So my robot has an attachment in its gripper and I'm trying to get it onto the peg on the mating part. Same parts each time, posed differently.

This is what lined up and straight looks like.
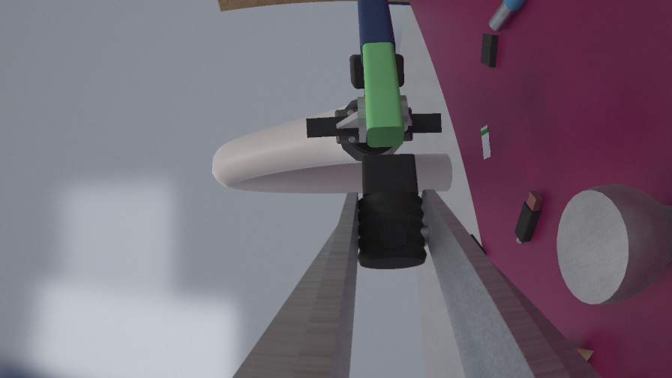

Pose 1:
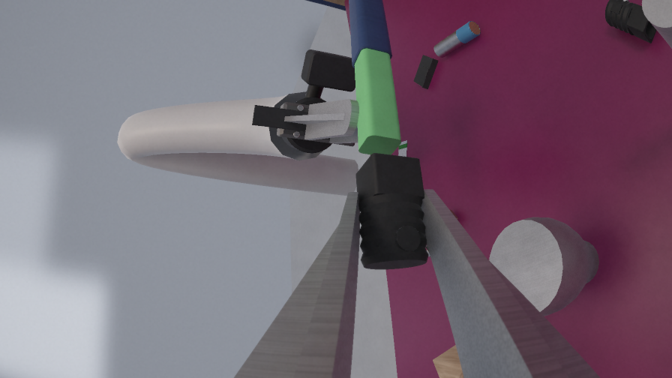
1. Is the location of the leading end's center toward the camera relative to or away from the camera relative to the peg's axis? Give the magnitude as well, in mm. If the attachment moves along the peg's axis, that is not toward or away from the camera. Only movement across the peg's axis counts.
4 mm toward
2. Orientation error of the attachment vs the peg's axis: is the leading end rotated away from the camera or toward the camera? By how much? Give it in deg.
2 deg toward
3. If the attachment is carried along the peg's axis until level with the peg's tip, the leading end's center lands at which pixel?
(384,140)

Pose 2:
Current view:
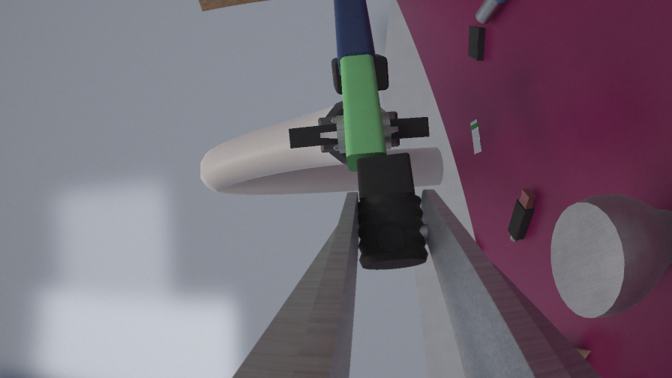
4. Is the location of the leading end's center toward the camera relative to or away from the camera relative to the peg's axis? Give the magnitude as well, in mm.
2 mm away
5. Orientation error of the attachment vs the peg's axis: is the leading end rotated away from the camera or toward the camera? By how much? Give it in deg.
0 deg
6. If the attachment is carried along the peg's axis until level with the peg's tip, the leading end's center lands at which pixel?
(384,163)
